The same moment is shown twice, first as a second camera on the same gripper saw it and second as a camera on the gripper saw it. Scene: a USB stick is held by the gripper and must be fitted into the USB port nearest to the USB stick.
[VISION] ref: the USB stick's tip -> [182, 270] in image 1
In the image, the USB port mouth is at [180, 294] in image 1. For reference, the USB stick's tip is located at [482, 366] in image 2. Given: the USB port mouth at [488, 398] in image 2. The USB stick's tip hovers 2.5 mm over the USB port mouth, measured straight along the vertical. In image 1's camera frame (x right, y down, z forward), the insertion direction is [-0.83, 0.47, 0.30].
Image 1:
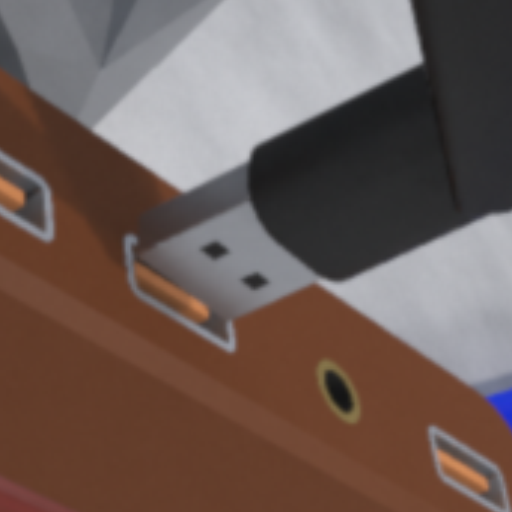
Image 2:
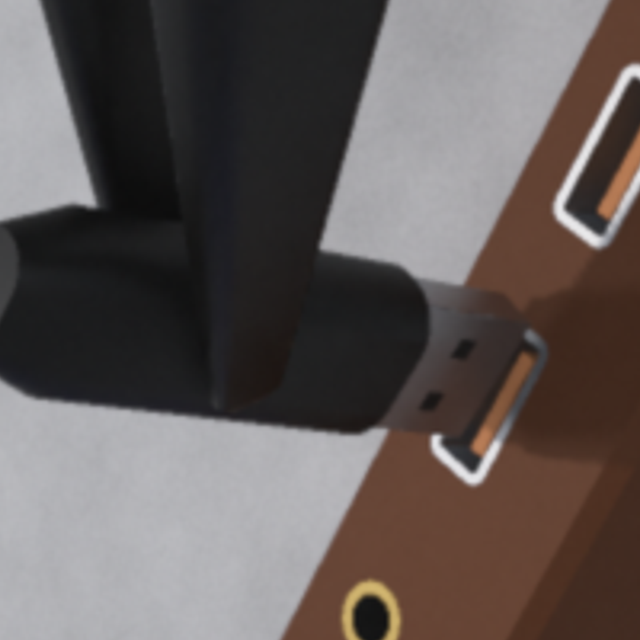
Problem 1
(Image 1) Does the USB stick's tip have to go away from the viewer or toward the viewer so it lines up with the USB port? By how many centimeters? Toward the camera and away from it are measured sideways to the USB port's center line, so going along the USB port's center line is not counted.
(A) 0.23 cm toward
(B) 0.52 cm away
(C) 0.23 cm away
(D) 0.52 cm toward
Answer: C
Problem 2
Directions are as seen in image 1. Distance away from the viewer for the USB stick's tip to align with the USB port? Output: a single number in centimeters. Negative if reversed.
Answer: 0.23
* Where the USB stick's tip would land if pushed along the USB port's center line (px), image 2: [501, 367]
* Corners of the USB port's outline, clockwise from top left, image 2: [502, 319], [542, 351], [474, 477], [437, 443]
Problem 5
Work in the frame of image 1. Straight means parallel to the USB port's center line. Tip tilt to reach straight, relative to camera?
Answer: 4° toward the camera.
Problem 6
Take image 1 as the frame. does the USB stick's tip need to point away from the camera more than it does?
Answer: no
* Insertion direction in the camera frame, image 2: [0.71, 0.05, 0.70]
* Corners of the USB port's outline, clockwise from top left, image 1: [129, 241], [223, 299], [229, 345], [135, 288]
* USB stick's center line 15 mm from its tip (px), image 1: [326, 201]
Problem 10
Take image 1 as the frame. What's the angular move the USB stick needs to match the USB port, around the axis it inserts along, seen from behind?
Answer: 5 degrees counterclockwise
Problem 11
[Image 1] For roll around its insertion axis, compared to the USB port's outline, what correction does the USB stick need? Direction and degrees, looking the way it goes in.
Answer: Counterclockwise 5°
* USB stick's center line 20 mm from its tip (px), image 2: [299, 338]
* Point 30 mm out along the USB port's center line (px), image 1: [466, 128]
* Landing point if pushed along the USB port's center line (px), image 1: [159, 283]
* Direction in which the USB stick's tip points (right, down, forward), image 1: [-0.85, 0.40, 0.36]
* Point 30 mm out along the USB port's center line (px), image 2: [230, 382]
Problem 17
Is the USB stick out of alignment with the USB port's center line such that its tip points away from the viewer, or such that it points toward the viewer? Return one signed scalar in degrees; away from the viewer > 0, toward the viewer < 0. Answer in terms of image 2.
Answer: -5
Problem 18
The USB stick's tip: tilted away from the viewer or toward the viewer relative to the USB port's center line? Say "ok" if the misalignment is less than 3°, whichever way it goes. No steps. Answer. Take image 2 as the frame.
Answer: Toward
